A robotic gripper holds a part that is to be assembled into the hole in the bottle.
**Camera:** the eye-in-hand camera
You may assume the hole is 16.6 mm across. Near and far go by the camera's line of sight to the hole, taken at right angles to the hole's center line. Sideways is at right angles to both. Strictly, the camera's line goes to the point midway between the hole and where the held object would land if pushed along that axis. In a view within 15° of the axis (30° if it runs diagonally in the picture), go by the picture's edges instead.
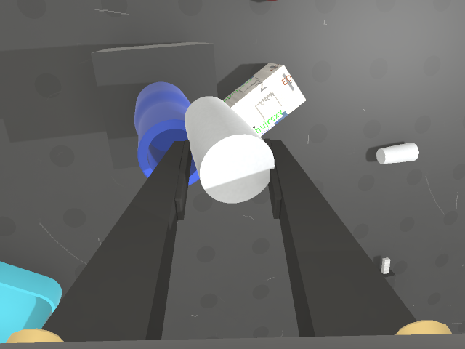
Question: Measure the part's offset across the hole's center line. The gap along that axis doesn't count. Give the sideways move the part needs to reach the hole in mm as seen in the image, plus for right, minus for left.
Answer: -14 mm

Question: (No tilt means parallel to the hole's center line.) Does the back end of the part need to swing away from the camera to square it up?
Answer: No

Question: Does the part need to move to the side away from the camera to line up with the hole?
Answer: Yes

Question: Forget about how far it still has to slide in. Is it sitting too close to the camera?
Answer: Yes
